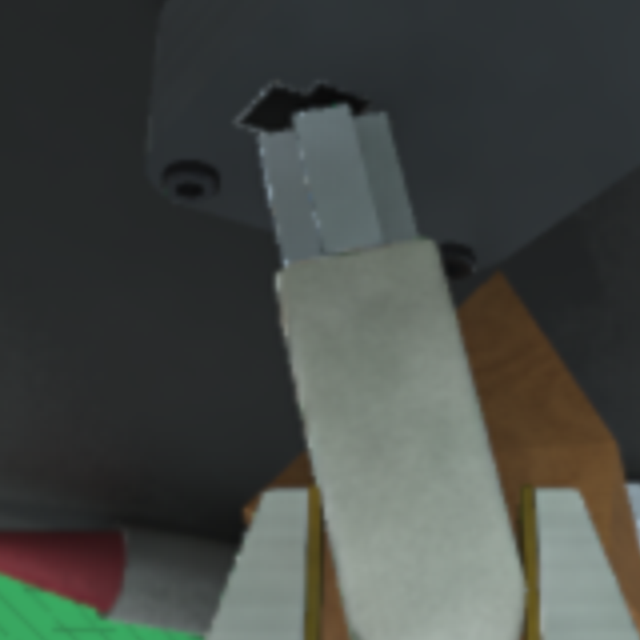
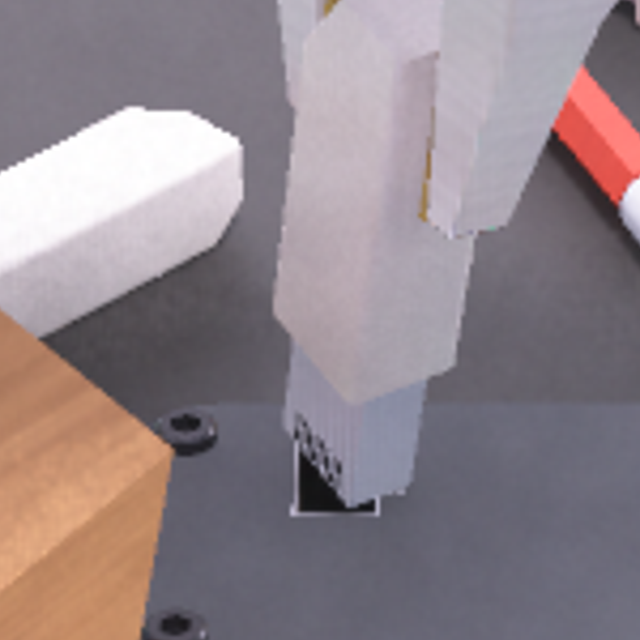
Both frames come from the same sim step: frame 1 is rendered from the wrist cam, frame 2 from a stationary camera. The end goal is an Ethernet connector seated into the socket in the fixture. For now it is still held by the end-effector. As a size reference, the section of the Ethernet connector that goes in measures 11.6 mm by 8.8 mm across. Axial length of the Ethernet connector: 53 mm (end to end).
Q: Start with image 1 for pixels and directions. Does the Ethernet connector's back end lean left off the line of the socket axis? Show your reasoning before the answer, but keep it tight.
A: Leading end at (323, 142)
30 mm back along its center line: (393, 435)
If it were straight, that would be at (316, 444)
The difference has a component of 76.7 px right
At about 12.06 px/mm, that's 76.7 / 12.06 = 6.4 mm
Its back end leans asin(6.4 / 30) = 12° that way, so its leading end points left
=> no

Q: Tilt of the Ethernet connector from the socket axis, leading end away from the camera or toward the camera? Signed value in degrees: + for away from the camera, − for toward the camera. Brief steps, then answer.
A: If it were straight, the Ethernet connector would be seen about 56° from end-on
It's seen about 56° from end-on
Its back end leans 56 - 56 = 0°
=> 0

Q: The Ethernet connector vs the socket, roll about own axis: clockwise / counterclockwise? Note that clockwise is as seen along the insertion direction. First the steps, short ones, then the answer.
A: Across its leading end, its midline runs from (260, 154) to (385, 130)
Matched to the socket, that would run from (268, 132) to (375, 151)
So it's rolled about 33° counterclockwise
=> counterclockwise

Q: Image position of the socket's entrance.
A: (313, 123)

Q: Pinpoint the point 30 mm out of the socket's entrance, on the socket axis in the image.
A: (306, 419)

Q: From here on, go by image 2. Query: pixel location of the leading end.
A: (345, 456)

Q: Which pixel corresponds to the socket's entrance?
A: (336, 474)

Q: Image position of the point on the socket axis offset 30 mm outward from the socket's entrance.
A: (330, 198)

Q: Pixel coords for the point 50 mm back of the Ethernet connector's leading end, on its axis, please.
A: (404, 41)

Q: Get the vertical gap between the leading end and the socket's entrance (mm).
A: 2.5 mm

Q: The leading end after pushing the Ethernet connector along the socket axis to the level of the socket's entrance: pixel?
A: (346, 478)

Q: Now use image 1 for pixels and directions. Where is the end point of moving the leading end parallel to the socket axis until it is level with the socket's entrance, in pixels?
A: (323, 120)
